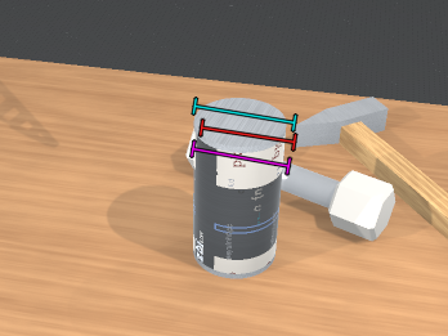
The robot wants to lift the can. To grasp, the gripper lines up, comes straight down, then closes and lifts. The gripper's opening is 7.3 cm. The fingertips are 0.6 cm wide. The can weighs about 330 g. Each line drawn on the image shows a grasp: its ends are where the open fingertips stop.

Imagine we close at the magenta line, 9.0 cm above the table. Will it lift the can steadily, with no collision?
Yes.
